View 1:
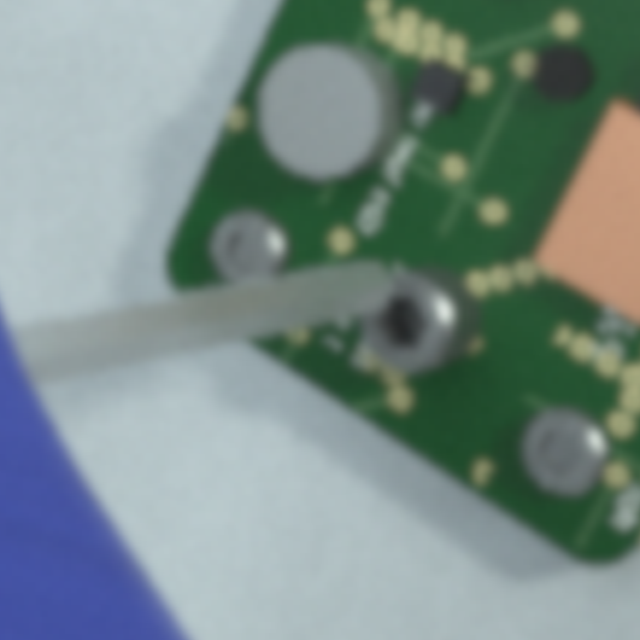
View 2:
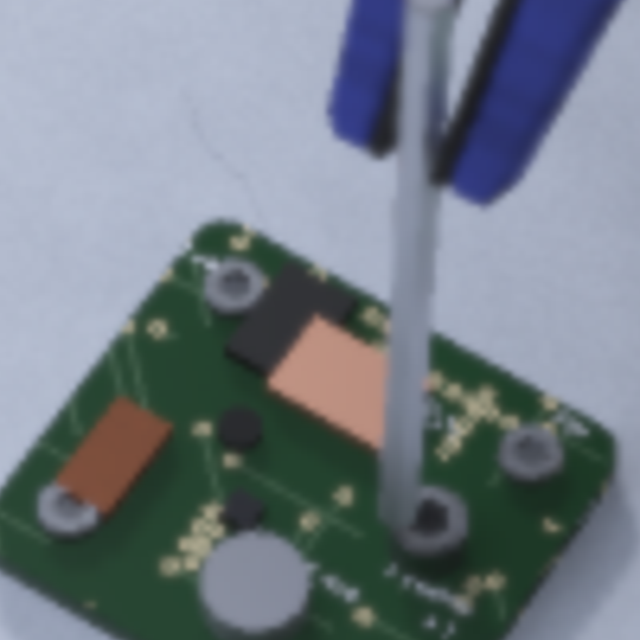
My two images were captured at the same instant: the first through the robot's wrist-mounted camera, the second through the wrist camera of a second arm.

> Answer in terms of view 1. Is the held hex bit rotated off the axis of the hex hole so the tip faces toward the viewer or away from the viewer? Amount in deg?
away, 1 deg

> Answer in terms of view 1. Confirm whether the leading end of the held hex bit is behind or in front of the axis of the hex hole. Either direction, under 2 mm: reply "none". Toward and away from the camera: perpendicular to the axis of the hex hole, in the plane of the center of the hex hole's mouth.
none

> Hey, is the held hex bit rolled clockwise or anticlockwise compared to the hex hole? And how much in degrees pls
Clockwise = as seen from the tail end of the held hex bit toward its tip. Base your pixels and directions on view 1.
Can't tell exactly from this view: somewhere between 7 deg clockwise and 22 deg anticlockwise. A closer look or another angle would help.

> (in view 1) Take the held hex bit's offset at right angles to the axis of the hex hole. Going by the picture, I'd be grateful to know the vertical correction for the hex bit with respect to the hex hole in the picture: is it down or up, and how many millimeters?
Down, 2 mm

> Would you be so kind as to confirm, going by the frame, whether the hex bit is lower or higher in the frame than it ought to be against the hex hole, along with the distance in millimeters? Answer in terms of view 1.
Higher, 2 mm
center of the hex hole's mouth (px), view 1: (402, 322)
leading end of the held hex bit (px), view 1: (370, 285)
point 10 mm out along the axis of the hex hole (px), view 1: (323, 343)
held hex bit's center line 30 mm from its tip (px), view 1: (92, 341)
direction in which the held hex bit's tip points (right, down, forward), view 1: [0.59, 0.04, 0.80]
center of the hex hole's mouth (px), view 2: (428, 517)
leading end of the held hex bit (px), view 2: (397, 512)
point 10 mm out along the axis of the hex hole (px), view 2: (436, 450)
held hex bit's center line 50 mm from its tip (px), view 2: (423, 110)
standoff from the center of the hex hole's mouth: 2 mm
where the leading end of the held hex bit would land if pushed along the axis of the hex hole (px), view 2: (396, 526)
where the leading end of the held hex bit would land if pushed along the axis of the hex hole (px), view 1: (386, 282)

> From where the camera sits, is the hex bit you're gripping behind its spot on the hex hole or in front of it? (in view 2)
In front

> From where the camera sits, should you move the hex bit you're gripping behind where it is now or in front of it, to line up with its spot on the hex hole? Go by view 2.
Behind

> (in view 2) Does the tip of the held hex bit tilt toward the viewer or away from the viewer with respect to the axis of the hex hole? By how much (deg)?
0 deg

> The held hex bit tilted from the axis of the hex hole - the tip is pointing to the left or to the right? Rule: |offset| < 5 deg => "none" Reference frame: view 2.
none
